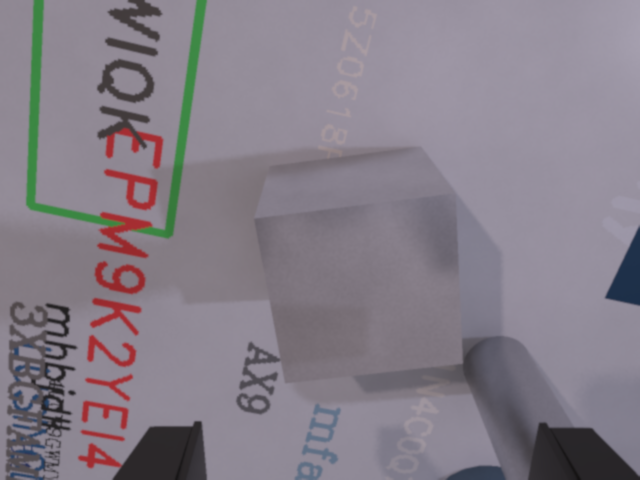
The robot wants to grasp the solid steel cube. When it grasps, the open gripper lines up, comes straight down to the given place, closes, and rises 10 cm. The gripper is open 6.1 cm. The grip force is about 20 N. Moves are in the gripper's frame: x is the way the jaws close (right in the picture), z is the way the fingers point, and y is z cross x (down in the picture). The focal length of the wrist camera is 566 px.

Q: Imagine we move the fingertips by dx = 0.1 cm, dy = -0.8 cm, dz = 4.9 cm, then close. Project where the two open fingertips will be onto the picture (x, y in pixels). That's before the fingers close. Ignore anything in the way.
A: (242, 289) and (477, 290)

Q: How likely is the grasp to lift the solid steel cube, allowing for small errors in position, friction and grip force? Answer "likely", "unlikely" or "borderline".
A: likely

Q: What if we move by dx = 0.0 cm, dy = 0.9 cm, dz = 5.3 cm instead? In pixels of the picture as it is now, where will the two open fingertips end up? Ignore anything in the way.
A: (243, 338) and (462, 339)
